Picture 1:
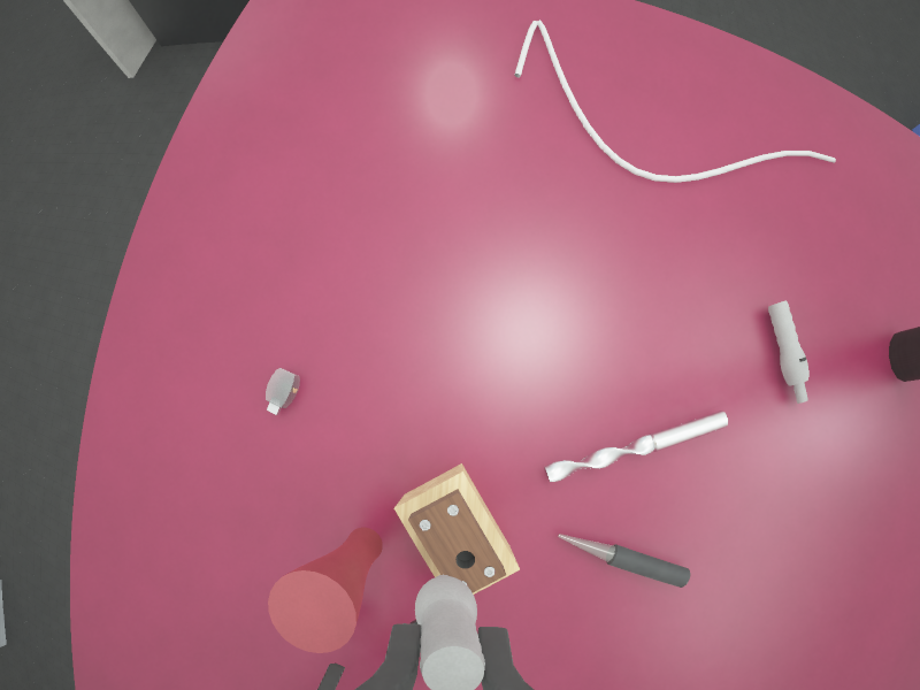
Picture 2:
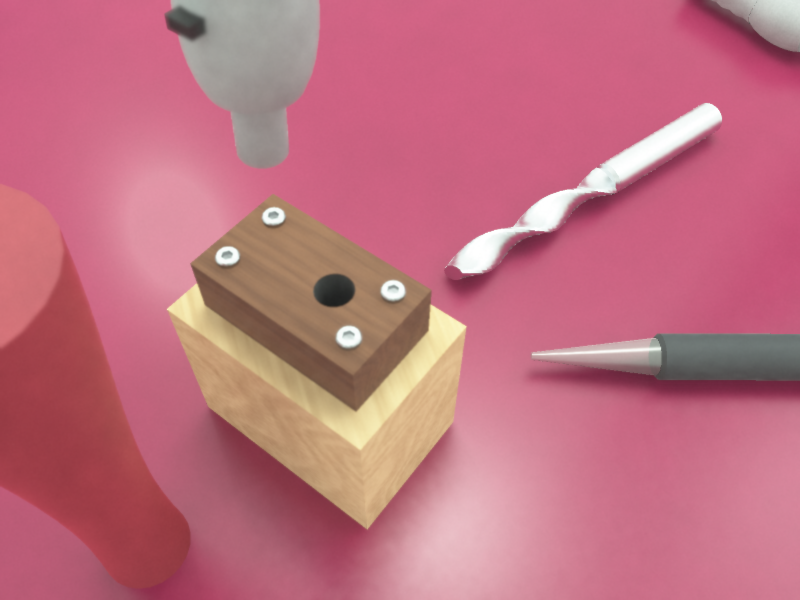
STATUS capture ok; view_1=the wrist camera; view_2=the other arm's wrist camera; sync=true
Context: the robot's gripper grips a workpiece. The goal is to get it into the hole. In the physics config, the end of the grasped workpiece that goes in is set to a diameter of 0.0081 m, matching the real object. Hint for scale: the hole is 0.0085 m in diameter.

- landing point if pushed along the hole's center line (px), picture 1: [445, 556]
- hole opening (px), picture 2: [334, 290]
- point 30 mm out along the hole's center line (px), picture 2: [322, 183]
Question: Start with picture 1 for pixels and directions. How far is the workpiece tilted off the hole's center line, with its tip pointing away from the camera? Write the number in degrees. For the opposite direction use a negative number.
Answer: 1
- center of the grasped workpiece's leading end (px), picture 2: [263, 151]
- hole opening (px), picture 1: [465, 559]
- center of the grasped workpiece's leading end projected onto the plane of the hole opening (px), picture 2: [290, 297]
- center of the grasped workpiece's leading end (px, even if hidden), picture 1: [443, 584]
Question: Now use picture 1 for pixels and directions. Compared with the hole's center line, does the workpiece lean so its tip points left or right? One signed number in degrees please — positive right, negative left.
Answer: -3
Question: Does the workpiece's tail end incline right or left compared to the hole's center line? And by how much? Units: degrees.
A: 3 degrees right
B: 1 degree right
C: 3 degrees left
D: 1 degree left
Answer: A
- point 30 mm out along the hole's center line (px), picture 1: [466, 581]
